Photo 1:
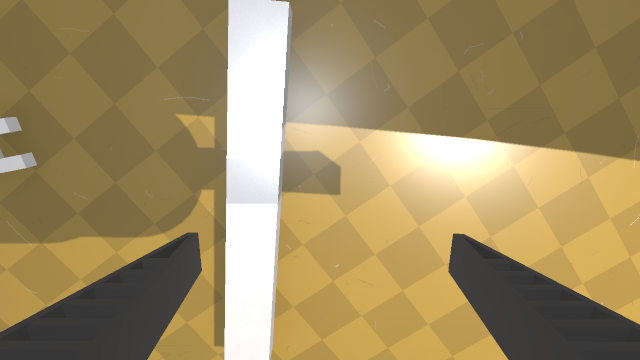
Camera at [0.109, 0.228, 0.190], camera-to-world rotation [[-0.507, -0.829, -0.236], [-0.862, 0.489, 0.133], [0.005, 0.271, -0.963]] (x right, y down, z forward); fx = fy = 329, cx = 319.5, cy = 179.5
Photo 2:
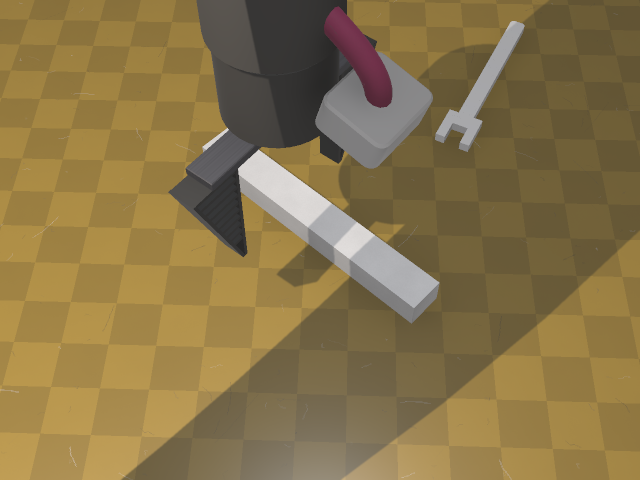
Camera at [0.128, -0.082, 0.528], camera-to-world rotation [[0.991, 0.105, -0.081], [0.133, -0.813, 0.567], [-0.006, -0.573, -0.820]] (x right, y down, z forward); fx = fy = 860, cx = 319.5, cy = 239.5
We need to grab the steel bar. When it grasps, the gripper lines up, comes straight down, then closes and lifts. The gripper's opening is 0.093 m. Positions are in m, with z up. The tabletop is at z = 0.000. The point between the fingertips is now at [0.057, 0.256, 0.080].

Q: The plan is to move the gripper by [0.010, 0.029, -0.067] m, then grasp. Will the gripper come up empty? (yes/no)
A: no
